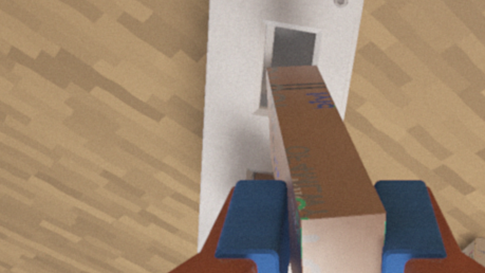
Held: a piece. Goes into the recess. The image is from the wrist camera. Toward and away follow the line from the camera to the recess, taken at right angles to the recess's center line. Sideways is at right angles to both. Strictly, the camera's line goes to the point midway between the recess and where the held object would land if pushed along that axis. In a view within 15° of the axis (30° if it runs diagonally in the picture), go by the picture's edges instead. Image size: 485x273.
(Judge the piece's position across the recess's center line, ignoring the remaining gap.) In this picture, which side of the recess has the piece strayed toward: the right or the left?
It has strayed toward the right.

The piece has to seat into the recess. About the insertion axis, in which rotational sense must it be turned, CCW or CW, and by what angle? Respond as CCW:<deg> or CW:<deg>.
CW:9

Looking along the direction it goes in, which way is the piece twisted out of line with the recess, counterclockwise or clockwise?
It's twisted 9° counterclockwise out of line.

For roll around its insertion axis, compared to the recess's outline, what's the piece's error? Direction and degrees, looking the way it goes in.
Counterclockwise 9°

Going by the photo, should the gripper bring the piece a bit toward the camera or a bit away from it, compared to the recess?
A bit away from the camera, 2.9 mm.

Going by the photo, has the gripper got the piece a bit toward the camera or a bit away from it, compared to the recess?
A bit toward the camera, 2.9 mm.

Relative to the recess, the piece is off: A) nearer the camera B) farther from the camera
A

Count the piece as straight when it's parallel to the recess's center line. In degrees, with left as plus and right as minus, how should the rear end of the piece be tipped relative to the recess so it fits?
+12°

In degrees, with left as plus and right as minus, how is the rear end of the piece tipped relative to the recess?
-12°

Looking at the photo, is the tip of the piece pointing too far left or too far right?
It's pointing too far left.
